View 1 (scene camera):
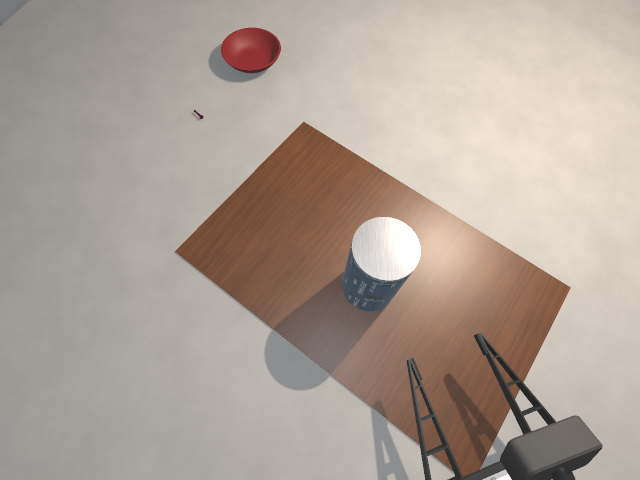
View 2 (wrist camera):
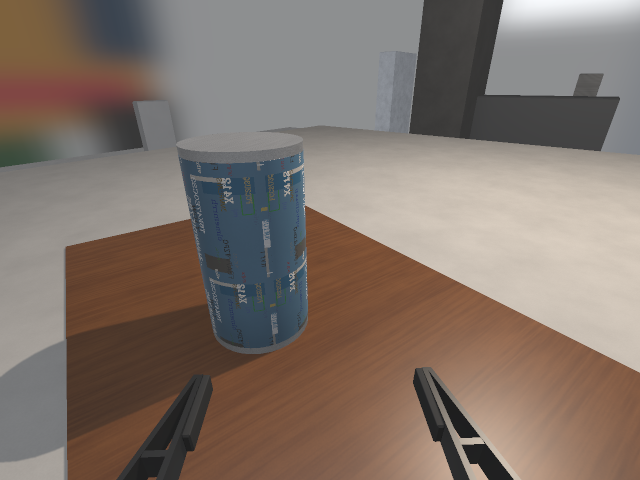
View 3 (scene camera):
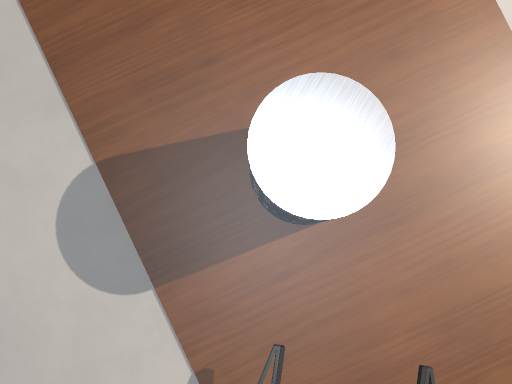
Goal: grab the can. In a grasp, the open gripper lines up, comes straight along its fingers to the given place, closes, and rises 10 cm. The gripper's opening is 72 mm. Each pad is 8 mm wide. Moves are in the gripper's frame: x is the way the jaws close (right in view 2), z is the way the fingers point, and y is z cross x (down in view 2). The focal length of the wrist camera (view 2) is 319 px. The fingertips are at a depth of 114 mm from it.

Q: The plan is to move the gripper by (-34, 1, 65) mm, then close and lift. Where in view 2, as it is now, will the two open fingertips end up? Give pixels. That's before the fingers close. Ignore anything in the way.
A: (179, 283) and (314, 279)

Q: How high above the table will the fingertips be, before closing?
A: 54 mm

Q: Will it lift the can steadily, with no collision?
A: No

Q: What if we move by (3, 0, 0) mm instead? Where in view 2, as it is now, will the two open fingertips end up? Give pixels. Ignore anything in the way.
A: (219, 381) and (420, 374)

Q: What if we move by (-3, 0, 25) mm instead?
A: (220, 332) and (389, 327)
